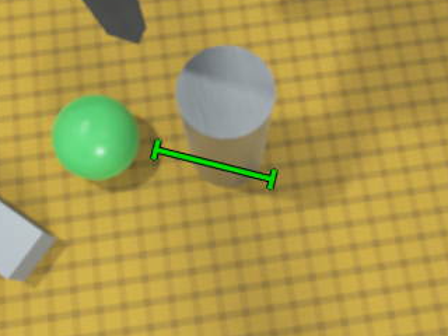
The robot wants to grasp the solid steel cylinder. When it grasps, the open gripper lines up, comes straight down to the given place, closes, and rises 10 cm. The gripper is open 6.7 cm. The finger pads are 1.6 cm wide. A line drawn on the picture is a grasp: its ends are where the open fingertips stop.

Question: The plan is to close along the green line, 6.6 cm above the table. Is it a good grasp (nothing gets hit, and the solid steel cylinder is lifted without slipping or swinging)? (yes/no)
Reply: no
